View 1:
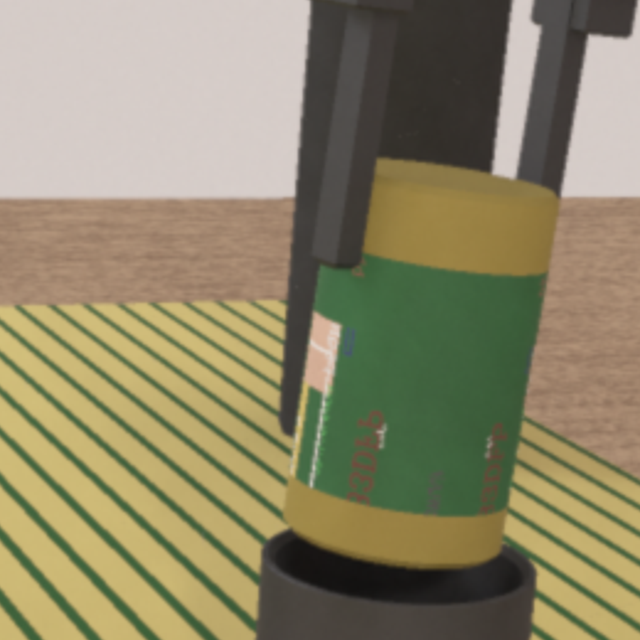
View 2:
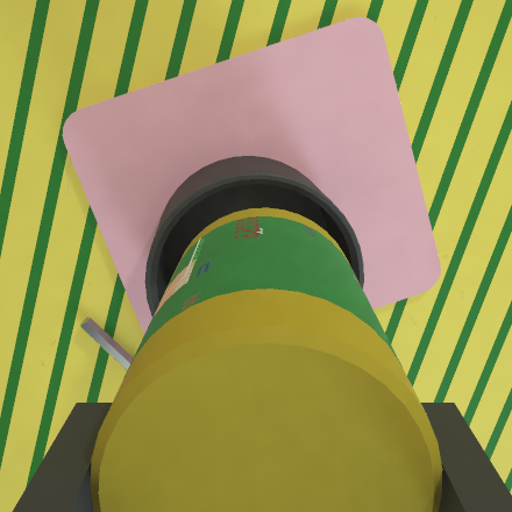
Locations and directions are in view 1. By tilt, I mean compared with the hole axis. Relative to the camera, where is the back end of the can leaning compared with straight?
Away from the camera
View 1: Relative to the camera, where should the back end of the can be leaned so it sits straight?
Toward the camera
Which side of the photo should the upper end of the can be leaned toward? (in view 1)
The left.
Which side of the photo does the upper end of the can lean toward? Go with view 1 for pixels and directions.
The right.
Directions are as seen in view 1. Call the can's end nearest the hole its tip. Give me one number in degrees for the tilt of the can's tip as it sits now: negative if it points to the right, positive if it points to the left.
+4°
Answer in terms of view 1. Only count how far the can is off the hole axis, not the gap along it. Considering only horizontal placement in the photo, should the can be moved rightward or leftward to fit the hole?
It should be moved rightward.
